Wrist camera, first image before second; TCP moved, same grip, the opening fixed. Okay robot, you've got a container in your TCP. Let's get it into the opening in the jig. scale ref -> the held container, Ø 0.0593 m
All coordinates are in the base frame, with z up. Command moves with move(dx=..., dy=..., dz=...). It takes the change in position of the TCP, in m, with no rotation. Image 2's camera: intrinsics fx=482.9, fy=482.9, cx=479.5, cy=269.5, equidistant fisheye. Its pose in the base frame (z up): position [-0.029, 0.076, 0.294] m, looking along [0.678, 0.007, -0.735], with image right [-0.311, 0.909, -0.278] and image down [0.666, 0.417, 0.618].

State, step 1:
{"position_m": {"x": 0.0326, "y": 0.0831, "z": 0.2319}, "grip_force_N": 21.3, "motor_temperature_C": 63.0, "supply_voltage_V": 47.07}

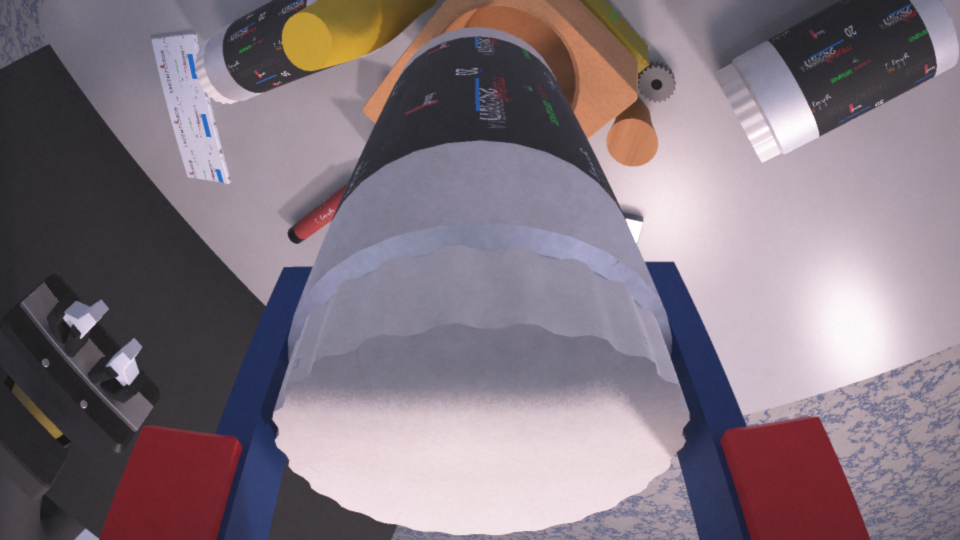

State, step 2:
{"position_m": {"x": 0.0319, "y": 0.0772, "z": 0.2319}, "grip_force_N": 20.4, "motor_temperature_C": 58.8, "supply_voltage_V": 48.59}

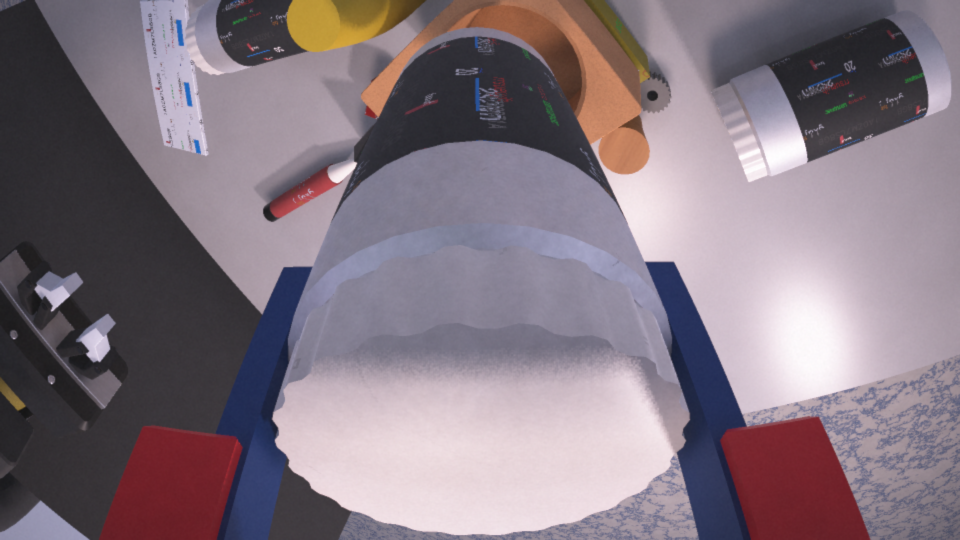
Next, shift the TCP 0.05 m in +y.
move(dx=0.0000, dy=0.0500, dz=0.0000)
